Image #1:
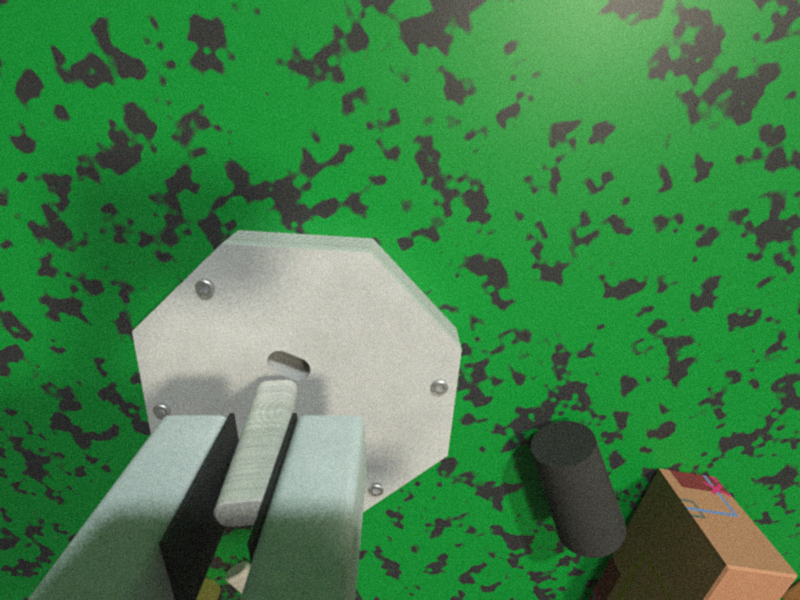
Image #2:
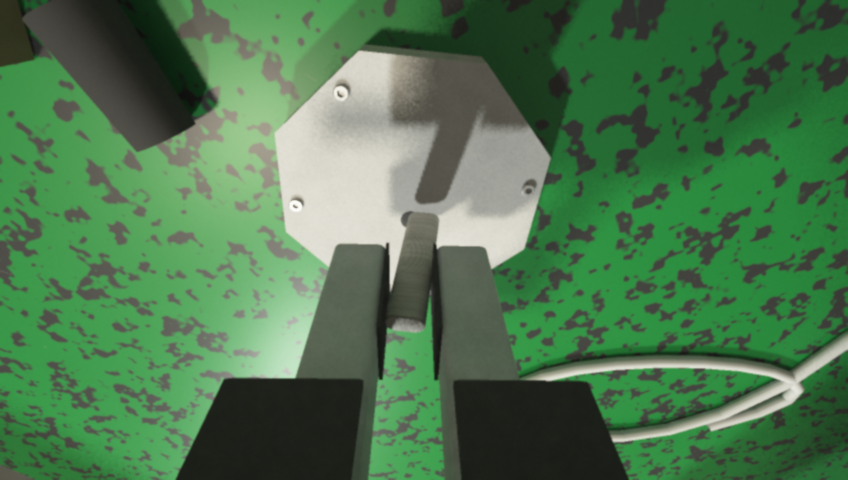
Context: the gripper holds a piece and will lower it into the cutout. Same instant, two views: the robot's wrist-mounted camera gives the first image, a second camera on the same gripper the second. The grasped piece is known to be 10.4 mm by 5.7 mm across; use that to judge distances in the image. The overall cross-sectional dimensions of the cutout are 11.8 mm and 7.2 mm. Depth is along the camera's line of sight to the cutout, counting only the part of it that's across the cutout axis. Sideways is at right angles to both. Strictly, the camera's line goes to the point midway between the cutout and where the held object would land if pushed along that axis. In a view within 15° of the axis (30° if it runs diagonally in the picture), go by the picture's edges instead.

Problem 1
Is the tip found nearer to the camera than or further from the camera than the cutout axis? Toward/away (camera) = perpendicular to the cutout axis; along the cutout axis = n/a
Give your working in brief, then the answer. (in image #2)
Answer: Image #2: tip at [424, 218], cutout at [416, 222]
Image #1: tip at [277, 389], cutout at [288, 365]
Let g be the gap along the axis, d the offset away from image #2's camera, and s the offset to the right in image #2
s ≈ 2.5 mm
In image #2 it looks -1.3 mm out along the axis: 0.52 g + 0.85 d - 0.02 s = -1.3
In image #1 it looks 6.6 mm out along the axis: 0.56 g - 0.74 d + 0.38 s = 6.6
Solving: g = 4.5 mm, d = -4.2 mm
So: nearer

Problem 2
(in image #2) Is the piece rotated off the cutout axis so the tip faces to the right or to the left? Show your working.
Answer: Tip at [424, 218]
30 mm back along its center line: [412, 283]
If it were straight, that would be at [425, 276]
The difference has a component of 13.9 px to the left
At about 3.69 px/mm, that's 13.9 / 3.69 = 3.8 mm
Its tail end leans asin(3.8 / 30) = 7° that way, so its tip points to the right
So: right

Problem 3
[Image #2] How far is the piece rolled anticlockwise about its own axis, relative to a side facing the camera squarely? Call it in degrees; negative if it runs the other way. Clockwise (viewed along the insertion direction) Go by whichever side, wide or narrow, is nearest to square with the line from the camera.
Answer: 7

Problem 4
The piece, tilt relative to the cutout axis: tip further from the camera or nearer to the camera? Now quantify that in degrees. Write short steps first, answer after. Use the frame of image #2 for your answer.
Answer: If it were straight, the piece would be seen about 31° from end-on
It's seen about 37° from end-on
Its tail end leans 37 - 31 = 6° further from the camera, so its tip points nearer to the camera
So: 6° nearer

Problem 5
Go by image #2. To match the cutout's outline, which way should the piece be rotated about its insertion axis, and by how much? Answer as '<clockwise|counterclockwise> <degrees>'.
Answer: clockwise 26

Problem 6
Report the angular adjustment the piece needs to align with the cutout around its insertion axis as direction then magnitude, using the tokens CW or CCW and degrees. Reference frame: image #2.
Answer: CW 26
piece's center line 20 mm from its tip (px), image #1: [266, 432]
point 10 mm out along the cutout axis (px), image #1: [279, 387]
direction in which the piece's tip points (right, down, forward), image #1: [-0.12, -0.30, 0.95]
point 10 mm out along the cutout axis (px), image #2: [416, 238]
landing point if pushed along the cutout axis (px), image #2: [423, 212]
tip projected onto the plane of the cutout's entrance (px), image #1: [281, 379]

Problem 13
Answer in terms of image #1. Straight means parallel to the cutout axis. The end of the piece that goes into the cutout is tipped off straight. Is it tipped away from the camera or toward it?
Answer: away

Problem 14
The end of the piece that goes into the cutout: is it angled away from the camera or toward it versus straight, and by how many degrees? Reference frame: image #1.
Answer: Away from the camera, 8°
